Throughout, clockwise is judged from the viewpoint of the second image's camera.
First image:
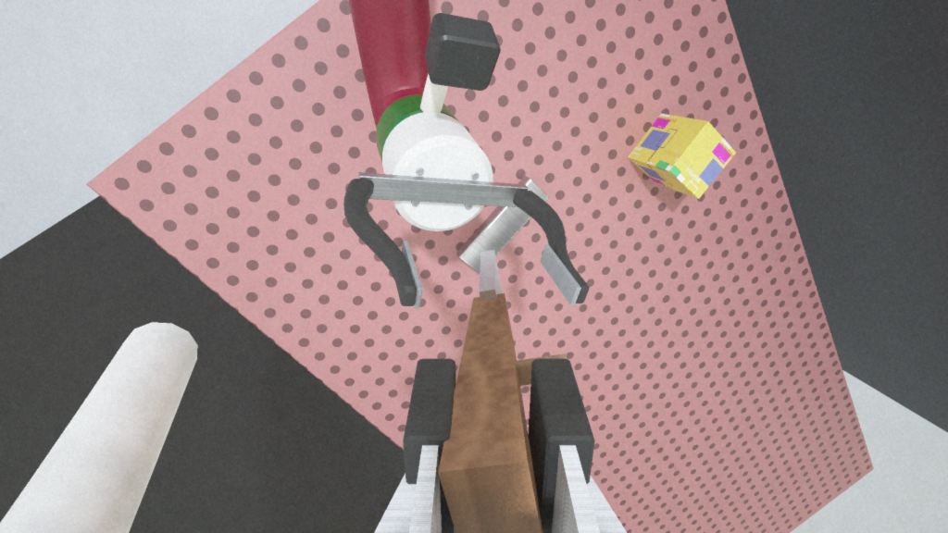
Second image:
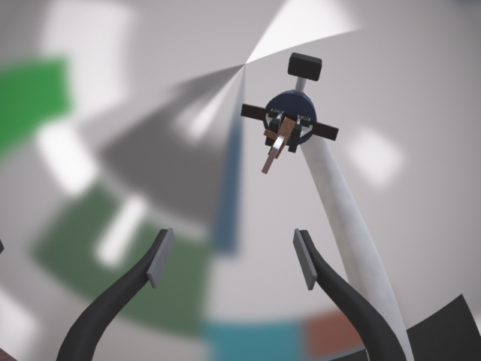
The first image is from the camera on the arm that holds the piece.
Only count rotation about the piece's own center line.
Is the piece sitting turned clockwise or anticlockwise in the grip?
Clockwise
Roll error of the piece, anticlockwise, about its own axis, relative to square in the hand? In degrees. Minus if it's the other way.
-11
